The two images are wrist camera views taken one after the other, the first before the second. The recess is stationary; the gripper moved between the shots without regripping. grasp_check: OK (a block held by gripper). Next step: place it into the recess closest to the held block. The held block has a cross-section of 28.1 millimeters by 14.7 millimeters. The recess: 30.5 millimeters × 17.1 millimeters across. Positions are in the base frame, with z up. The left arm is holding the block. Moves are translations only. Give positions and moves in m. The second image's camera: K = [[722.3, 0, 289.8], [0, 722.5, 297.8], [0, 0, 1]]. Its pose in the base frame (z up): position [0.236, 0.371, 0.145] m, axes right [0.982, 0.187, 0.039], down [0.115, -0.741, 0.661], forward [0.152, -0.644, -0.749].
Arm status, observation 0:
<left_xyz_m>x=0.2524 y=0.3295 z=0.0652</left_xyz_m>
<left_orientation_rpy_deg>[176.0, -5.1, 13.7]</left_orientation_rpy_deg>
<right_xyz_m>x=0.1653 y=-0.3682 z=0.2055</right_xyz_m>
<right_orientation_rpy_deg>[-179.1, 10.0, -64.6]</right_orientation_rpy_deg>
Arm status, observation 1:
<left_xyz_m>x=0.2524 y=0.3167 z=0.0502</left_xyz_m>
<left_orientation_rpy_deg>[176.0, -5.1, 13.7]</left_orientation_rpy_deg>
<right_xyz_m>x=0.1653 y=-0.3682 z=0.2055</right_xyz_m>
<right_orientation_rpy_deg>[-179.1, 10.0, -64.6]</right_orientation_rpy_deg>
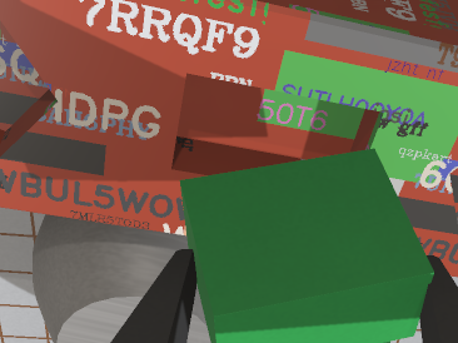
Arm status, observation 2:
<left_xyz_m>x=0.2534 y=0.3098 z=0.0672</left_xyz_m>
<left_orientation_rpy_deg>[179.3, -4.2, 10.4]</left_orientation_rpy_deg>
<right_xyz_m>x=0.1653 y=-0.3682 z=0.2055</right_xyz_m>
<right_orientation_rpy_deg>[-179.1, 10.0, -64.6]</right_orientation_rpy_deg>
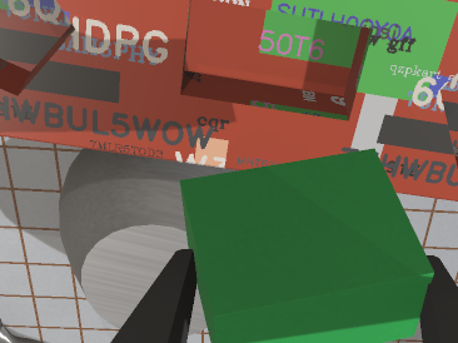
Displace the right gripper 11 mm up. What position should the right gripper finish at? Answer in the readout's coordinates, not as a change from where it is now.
x=0.1653 y=-0.3682 z=0.2165
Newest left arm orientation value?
[179.3, -4.2, 10.4]
